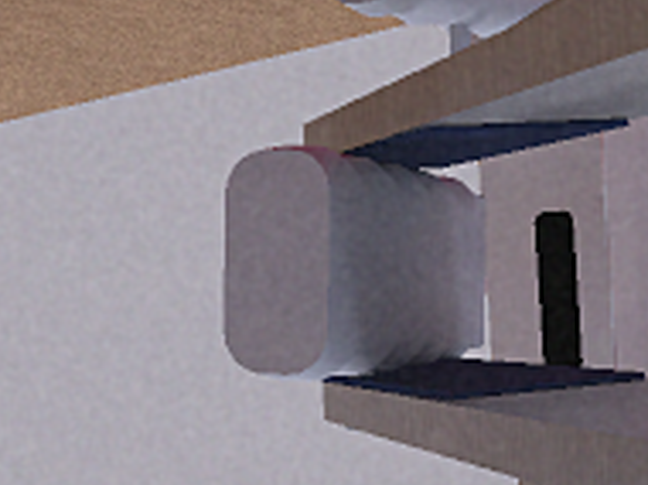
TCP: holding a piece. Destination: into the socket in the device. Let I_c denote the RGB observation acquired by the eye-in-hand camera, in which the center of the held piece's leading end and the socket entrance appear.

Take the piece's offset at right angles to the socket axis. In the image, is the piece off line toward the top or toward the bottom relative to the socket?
Toward the top

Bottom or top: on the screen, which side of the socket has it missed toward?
top

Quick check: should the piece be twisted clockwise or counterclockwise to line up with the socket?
counterclockwise

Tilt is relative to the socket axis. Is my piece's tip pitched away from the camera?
Yes.

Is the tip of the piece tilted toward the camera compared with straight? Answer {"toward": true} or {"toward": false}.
{"toward": false}

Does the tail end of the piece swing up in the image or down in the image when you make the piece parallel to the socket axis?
down

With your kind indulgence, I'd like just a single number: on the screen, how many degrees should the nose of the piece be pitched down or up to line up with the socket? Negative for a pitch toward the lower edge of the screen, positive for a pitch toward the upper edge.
+2°

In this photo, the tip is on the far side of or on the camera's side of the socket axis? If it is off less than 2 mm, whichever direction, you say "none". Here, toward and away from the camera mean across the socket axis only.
far side

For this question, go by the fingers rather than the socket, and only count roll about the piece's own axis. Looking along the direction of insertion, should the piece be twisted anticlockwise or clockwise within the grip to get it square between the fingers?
anticlockwise

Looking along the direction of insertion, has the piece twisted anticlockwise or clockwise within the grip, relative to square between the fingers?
clockwise
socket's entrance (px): (558, 292)
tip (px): (474, 271)
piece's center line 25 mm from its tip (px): (404, 268)
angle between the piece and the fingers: 40°
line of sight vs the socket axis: 25°
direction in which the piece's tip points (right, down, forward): [0.36, -0.01, 0.93]
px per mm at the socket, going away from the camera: 7.3
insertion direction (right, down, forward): [0.55, -0.06, 0.84]
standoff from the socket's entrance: 15.3 mm
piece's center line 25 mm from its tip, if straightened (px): (358, 279)
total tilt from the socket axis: 12°
